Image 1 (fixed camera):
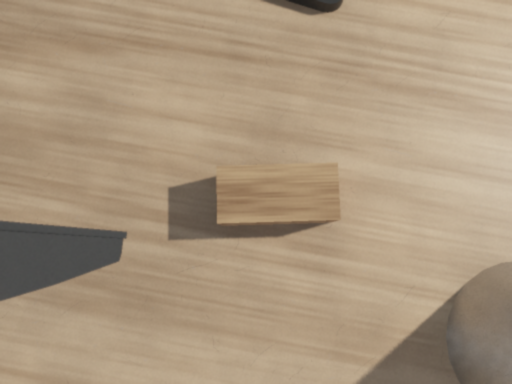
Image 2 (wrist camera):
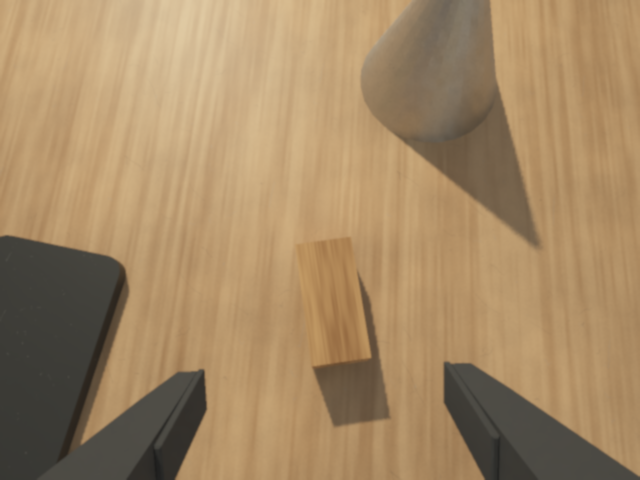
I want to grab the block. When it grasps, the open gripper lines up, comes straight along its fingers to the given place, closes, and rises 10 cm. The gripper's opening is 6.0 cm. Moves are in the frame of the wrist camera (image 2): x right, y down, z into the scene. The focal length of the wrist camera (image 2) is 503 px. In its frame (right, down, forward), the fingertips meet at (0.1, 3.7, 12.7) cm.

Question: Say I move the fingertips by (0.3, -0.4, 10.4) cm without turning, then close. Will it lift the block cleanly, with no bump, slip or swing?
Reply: No.

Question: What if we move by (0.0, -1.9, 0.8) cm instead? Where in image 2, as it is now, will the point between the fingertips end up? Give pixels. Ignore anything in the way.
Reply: (324, 306)

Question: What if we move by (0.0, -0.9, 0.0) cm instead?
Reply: (324, 349)

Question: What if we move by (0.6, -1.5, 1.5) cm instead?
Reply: (344, 318)

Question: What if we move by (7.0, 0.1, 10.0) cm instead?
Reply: (476, 322)
